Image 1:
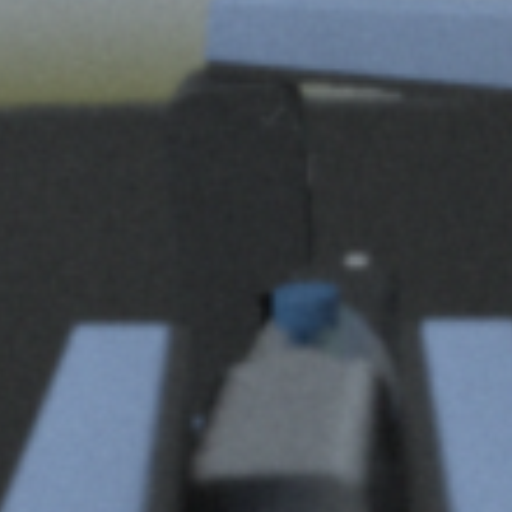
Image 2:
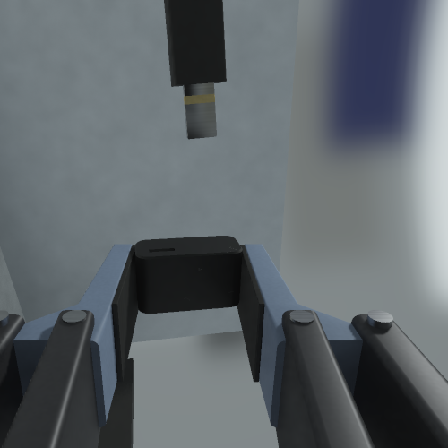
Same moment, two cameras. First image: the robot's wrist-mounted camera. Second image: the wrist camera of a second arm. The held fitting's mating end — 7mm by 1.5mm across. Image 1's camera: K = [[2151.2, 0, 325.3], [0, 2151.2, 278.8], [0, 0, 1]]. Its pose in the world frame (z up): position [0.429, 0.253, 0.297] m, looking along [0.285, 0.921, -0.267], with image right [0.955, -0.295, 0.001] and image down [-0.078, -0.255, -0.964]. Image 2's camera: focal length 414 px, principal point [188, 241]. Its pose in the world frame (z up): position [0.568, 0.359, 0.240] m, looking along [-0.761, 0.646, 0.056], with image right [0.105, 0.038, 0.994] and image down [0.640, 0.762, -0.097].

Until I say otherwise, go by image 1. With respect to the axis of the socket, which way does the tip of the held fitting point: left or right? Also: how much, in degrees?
5° right

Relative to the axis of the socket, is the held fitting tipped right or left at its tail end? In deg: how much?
5° left

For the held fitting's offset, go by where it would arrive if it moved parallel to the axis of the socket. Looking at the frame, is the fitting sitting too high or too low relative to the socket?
Too high

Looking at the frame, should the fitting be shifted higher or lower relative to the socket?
Lower

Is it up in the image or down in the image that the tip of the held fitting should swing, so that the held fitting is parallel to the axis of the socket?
Down

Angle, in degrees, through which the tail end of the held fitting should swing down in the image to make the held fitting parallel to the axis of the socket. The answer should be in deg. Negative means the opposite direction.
-4
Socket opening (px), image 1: [270, 331]
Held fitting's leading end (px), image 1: [360, 298]
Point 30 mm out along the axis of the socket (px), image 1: [263, 415]
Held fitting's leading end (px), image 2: [201, 137]
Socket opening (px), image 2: [161, 250]
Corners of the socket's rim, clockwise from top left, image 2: [148, 249], [174, 248], [174, 250], [149, 252]
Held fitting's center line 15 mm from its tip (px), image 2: [197, 69]
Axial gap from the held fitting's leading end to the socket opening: 32 mm
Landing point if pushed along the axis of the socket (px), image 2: [199, 260]
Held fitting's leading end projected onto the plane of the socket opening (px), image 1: [352, 227]
